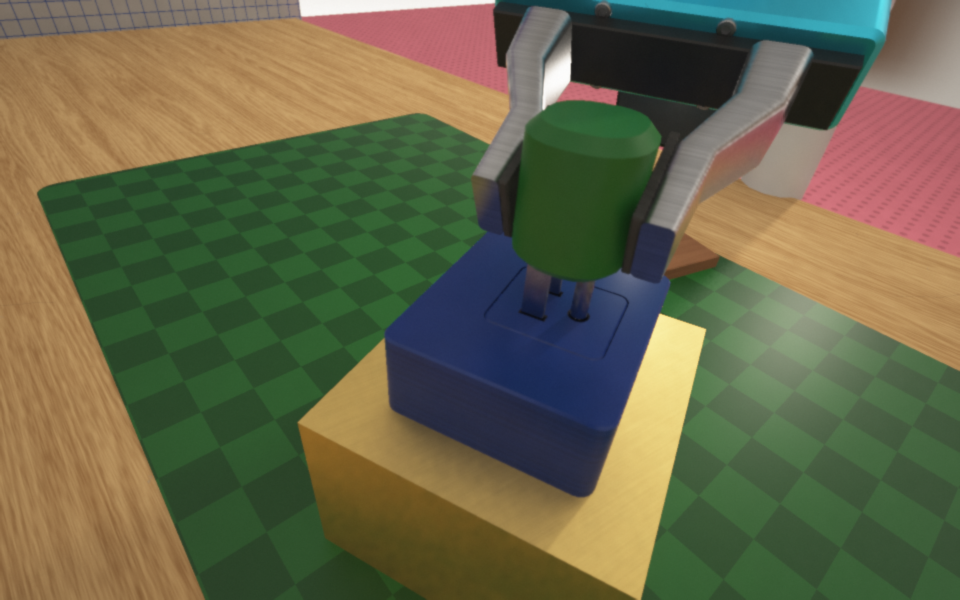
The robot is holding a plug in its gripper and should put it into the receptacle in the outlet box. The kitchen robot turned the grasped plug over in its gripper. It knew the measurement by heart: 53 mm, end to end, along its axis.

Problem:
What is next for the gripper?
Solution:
It's lined up and straight, so push it straight in.

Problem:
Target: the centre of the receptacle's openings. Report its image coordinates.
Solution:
[558, 308]

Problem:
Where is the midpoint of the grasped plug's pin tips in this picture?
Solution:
[558, 307]

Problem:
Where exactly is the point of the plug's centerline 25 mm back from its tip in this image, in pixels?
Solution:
[573, 229]

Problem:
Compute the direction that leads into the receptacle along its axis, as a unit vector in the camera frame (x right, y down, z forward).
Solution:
[-0.06, 0.79, 0.61]

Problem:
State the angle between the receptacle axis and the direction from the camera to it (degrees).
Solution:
53

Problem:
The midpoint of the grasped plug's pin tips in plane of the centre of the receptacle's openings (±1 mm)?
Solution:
Yes

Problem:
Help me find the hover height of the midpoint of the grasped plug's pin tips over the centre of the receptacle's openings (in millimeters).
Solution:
0.2

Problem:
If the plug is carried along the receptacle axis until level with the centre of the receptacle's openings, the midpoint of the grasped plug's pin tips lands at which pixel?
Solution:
[558, 308]

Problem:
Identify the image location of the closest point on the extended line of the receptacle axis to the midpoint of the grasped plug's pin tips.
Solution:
[558, 307]

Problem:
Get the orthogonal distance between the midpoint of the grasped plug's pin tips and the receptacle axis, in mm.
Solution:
0.3
